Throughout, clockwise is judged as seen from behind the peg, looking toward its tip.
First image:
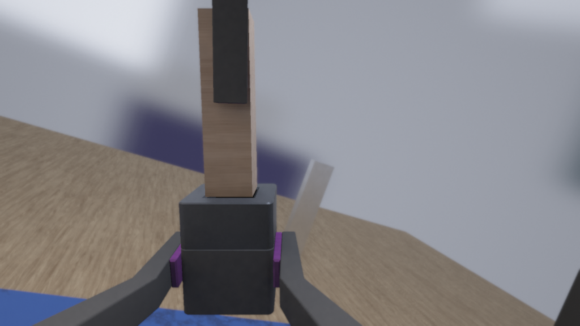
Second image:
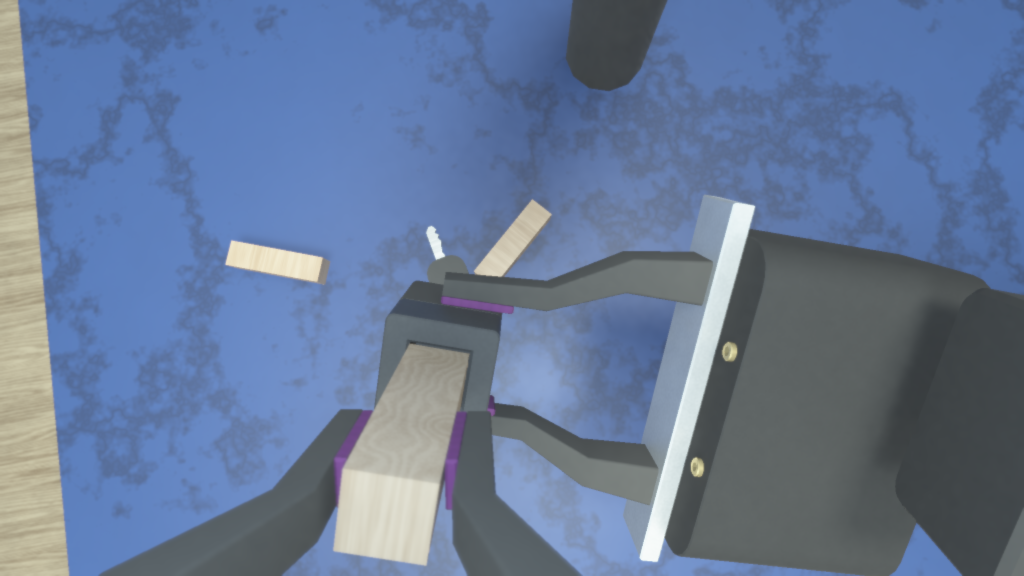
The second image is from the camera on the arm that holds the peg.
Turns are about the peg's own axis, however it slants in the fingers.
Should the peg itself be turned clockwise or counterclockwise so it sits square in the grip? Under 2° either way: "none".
counterclockwise
